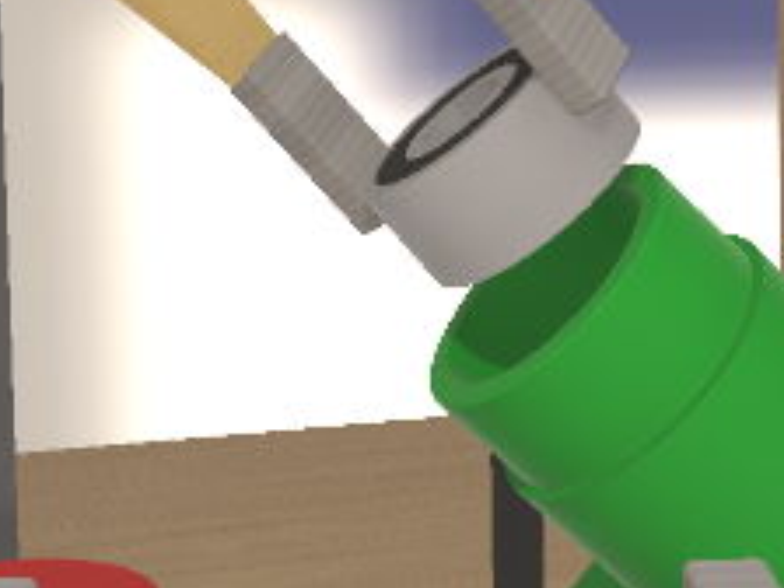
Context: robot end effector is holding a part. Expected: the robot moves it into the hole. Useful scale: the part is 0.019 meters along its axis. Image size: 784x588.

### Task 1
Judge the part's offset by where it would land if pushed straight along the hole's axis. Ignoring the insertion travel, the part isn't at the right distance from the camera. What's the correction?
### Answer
Bring it closer to the camera.
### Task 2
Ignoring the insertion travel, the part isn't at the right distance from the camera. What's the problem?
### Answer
It's too far from the camera.
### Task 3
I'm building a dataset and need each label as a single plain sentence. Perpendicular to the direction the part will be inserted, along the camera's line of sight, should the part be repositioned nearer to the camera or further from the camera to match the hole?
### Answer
It should be repositioned nearer to the camera.
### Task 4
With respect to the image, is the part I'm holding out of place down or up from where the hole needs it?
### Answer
up
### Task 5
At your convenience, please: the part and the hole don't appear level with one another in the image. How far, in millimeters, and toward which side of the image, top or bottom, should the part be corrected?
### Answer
Toward the bottom, 8.6 mm
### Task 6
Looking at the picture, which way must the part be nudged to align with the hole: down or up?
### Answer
Down
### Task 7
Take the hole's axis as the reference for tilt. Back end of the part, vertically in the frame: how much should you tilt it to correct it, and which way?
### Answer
6°, down
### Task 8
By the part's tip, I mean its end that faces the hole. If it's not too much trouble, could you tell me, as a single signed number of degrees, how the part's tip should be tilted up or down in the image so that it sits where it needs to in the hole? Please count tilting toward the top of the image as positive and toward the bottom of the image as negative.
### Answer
+6°
